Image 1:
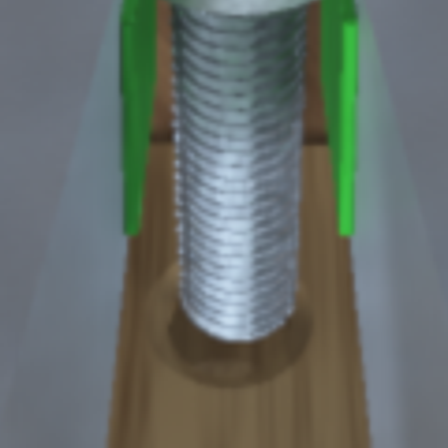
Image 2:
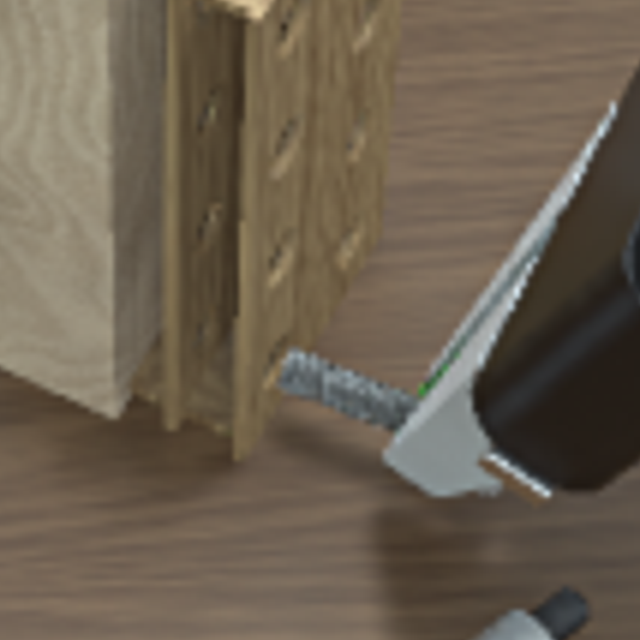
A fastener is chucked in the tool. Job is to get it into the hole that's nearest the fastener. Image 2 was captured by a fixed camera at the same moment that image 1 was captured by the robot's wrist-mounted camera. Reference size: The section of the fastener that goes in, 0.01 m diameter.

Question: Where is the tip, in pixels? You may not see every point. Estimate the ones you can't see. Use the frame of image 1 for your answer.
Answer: (238, 293)

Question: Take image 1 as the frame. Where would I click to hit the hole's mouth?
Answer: (228, 315)

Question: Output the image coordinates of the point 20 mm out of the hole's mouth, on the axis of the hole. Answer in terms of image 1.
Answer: (233, 162)

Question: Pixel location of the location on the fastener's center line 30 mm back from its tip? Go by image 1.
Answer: (238, 55)

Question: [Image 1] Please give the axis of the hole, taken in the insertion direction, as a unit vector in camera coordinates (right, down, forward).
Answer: [-0.02, 0.75, 0.66]

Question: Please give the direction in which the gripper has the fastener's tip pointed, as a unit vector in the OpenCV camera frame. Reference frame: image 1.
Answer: [0.00, 0.73, 0.69]

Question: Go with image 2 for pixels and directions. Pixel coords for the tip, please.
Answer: (287, 368)

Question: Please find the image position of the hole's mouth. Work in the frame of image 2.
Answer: (277, 359)

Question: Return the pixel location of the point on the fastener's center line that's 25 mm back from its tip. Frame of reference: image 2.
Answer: (392, 409)

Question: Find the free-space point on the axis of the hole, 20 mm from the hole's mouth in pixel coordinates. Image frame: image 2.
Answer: (360, 396)

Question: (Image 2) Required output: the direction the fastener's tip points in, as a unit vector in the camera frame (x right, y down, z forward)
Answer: [-0.87, -0.30, 0.38]

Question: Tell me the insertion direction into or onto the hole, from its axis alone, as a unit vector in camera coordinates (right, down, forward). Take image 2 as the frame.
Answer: [-0.86, -0.34, 0.37]

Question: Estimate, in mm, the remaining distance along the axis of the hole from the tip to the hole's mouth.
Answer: 2.8 mm

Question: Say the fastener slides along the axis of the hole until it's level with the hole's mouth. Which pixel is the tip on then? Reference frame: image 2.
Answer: (276, 363)

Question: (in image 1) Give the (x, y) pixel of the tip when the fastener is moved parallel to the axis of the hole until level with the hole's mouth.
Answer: (238, 313)

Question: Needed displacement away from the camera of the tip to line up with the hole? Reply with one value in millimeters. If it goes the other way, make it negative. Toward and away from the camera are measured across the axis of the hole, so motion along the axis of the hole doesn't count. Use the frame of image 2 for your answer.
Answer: 0.2

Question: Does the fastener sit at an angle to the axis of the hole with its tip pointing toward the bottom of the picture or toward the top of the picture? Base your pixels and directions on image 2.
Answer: Down

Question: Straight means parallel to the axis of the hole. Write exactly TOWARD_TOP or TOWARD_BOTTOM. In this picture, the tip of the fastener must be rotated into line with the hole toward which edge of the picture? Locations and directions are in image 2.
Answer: TOWARD_TOP

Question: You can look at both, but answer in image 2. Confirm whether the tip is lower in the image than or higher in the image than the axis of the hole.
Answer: Lower

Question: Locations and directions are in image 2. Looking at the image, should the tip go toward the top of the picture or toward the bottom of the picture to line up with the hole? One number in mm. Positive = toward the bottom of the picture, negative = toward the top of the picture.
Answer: -0.8

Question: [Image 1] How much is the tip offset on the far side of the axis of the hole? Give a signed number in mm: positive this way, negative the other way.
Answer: 0.3
